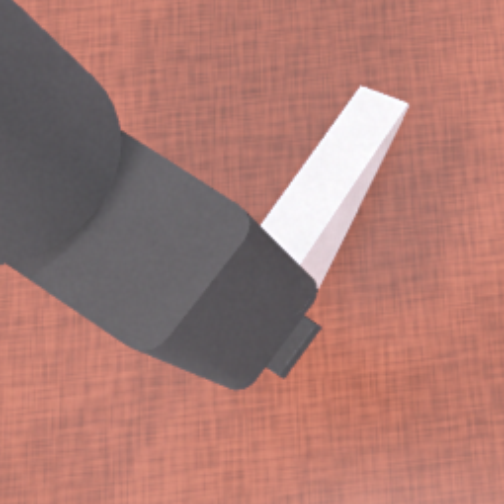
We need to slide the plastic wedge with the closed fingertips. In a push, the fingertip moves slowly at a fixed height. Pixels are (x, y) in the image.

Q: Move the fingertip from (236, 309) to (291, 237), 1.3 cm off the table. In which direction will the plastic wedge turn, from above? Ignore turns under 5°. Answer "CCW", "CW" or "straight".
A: straight
